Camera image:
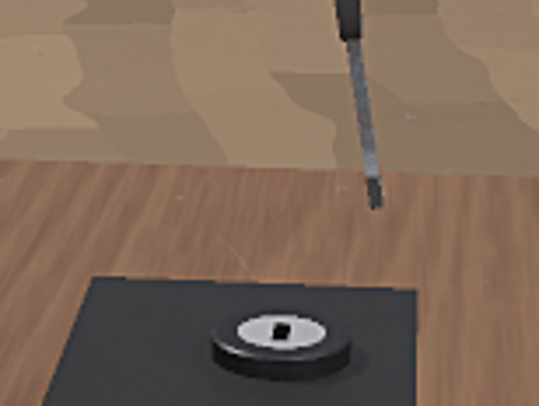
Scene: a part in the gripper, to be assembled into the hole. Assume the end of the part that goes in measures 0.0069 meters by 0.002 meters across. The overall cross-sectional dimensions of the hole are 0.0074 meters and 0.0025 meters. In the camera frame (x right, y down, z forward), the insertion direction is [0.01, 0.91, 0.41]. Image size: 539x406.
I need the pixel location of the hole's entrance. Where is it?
(281, 332)
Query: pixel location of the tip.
(377, 206)
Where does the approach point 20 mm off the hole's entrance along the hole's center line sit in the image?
(285, 201)
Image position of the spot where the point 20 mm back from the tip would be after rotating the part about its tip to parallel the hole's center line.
(383, 75)
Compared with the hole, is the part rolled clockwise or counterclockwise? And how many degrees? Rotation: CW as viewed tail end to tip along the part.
Hard to tell from this view: somewhere between 15° clockwise and 21° counterclockwise. A closer look or another angle would help.
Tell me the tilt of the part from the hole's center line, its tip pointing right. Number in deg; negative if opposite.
10
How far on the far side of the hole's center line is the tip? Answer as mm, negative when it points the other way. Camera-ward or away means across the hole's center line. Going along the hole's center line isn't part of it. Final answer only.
14
